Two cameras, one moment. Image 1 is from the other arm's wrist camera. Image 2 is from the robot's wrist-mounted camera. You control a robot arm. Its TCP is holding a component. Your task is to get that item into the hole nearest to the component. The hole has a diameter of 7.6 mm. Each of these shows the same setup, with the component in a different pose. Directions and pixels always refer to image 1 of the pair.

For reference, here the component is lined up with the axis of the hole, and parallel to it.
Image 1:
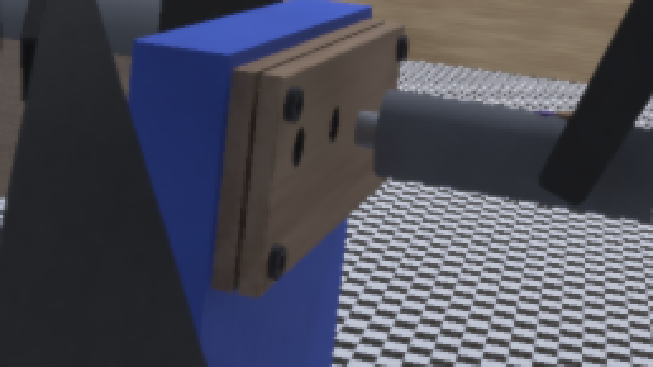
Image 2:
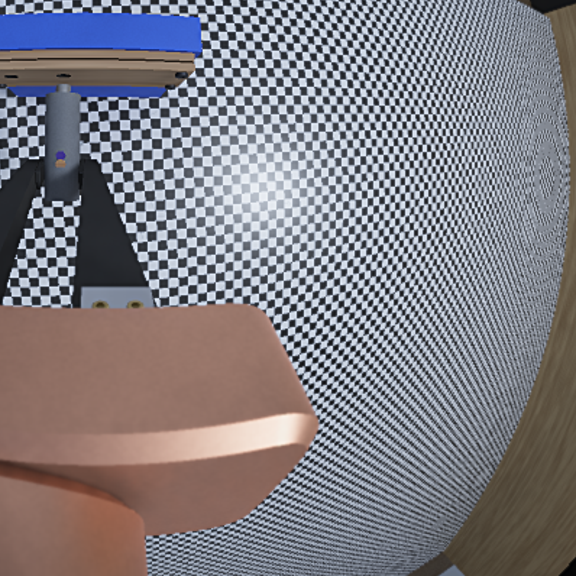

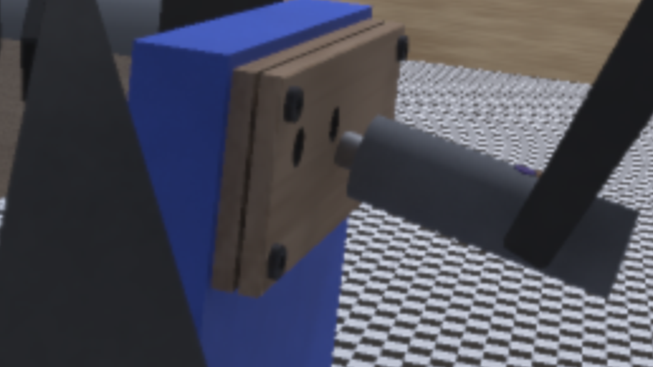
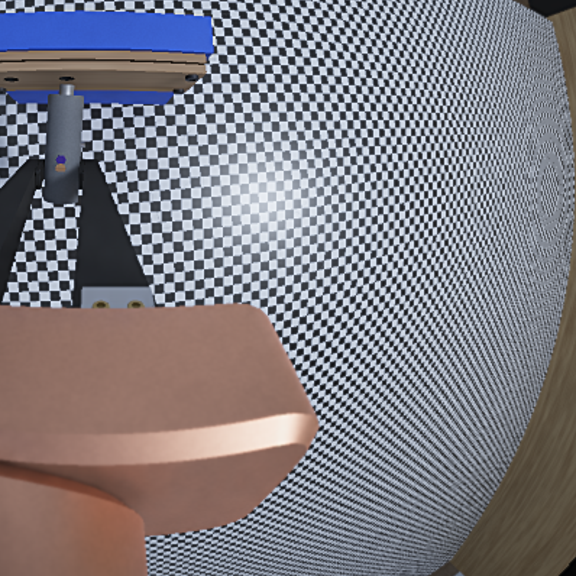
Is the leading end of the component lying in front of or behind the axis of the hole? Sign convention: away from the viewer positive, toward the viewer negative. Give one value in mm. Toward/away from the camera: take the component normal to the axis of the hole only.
1
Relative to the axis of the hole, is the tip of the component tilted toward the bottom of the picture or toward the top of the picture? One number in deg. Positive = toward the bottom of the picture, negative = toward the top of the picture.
-11.1
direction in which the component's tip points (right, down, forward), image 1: [-0.87, -0.32, 0.36]

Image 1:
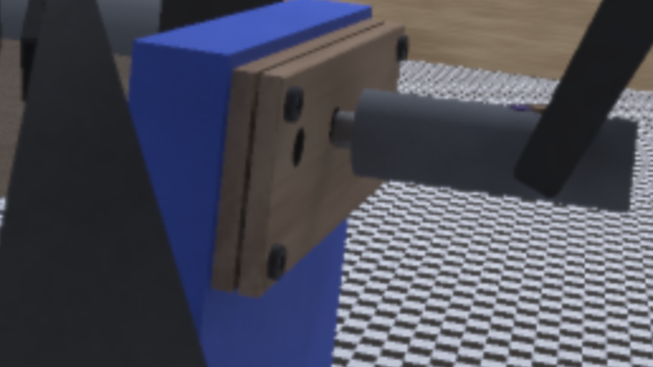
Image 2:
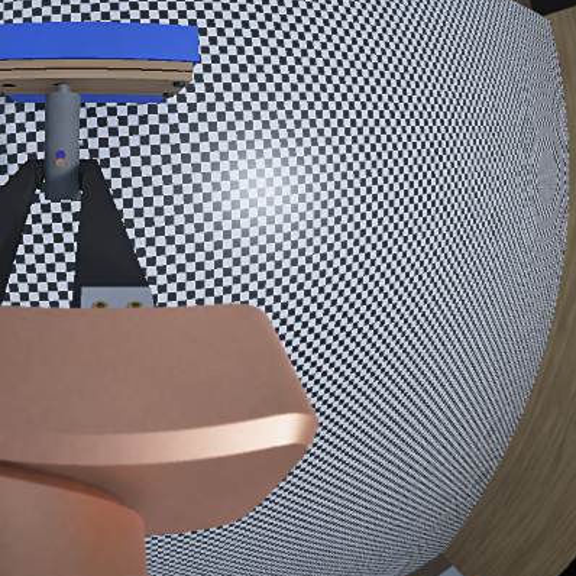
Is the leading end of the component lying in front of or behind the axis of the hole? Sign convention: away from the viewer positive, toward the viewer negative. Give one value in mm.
1
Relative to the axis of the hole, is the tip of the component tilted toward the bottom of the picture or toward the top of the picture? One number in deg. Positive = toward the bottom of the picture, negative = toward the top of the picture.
2.0
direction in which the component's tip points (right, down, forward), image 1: [-0.94, -0.10, 0.34]

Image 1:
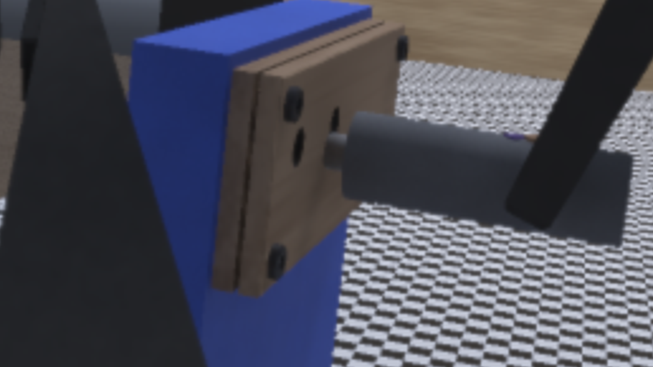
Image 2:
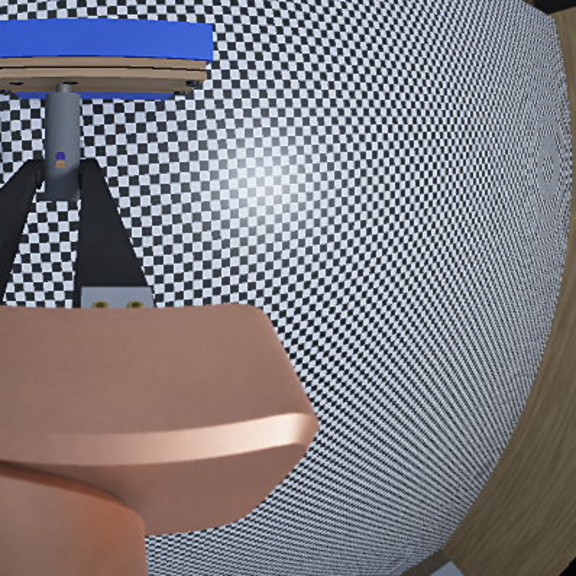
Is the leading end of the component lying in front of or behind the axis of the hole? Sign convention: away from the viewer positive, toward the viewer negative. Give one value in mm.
-3
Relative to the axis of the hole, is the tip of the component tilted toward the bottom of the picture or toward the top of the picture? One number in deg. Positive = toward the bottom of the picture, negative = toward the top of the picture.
0.0
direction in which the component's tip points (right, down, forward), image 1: [-0.93, -0.13, 0.34]
